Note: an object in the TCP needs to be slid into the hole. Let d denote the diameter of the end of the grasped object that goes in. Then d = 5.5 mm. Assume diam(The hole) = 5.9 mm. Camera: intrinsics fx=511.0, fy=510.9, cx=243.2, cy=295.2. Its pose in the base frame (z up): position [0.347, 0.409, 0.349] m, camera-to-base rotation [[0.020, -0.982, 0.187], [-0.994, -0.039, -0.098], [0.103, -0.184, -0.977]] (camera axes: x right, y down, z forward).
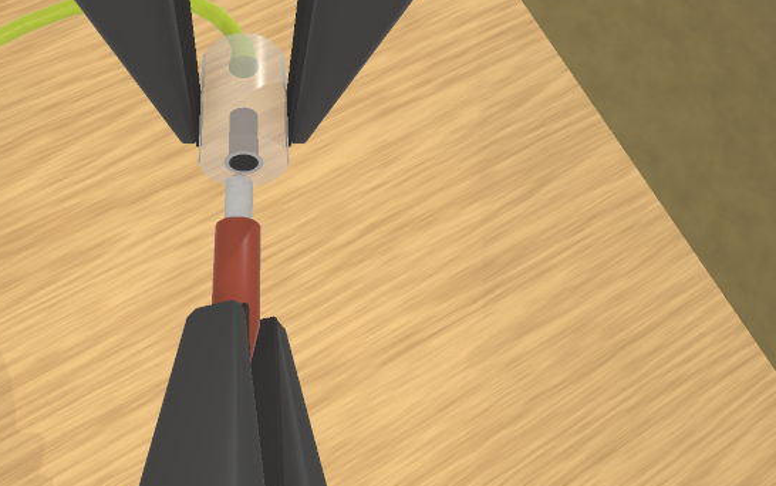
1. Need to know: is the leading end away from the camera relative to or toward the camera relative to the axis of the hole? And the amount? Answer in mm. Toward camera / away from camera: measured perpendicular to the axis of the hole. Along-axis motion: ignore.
away, 1.5 mm
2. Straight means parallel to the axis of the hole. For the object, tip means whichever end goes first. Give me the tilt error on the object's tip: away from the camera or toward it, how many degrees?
Away from the camera, 2°
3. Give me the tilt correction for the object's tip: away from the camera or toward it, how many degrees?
Toward the camera, 2°
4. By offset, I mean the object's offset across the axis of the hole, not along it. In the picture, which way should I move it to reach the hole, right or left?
right
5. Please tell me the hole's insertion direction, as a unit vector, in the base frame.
[0.99, 0.00, -0.15]
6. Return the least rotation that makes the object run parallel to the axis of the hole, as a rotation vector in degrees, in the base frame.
[0, -2, 1]
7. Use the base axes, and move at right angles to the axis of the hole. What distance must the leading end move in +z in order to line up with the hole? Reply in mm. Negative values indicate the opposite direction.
1.6
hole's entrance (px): (243, 162)
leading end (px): (239, 179)
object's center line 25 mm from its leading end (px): (236, 295)
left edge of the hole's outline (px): (228, 162)
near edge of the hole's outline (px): (243, 154)
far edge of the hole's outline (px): (243, 171)
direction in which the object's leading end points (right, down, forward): [0.02, -0.93, 0.37]
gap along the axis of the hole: 2.9 mm
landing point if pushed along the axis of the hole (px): (239, 167)
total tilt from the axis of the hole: 2°
